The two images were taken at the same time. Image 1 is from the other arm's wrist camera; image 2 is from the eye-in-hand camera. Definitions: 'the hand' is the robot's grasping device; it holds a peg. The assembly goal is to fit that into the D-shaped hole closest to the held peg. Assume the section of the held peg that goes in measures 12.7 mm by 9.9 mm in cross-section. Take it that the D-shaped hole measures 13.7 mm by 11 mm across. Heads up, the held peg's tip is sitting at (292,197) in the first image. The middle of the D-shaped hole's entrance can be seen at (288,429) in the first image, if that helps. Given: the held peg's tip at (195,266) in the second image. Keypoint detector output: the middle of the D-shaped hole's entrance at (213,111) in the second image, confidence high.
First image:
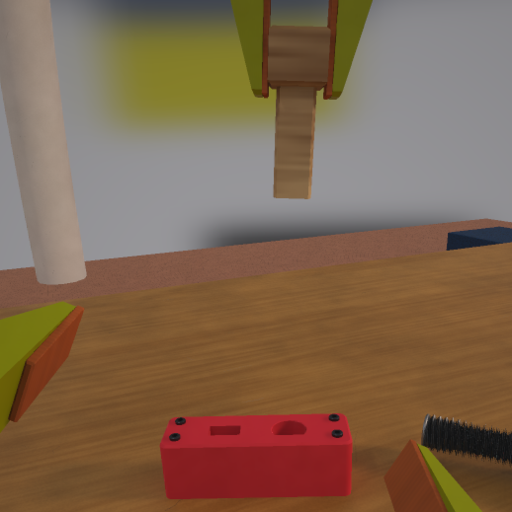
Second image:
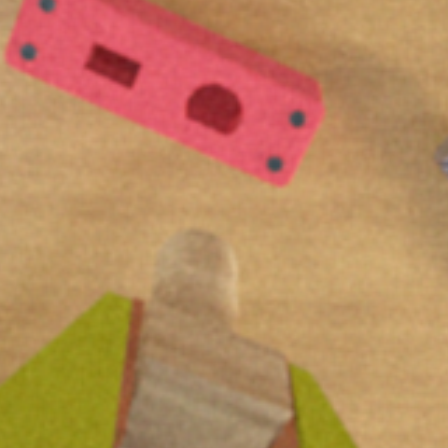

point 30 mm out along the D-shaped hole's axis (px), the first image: (287,359)
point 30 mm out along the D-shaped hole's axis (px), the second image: (204,148)
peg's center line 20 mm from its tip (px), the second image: (192,328)
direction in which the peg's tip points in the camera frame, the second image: [-0.01, -0.41, 0.91]
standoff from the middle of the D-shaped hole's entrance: 89 mm
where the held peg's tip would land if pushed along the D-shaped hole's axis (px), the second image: (224,116)
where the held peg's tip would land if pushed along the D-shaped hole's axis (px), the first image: (296,428)
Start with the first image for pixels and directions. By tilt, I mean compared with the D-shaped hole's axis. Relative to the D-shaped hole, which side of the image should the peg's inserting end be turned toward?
Right
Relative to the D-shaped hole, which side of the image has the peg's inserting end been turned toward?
Left
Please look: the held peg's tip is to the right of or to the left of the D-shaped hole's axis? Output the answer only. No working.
right
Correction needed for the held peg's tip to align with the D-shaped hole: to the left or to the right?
left
